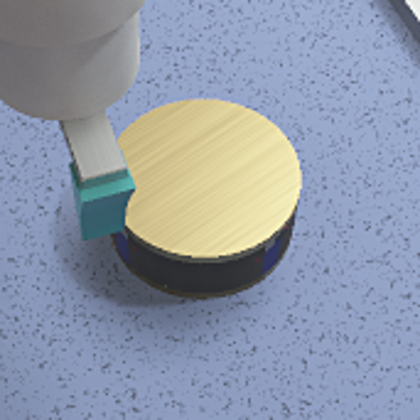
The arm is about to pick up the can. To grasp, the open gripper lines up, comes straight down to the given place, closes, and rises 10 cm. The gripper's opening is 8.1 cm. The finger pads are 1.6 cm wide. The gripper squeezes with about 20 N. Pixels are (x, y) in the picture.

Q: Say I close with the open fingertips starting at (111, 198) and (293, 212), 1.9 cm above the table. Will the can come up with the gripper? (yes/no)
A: no
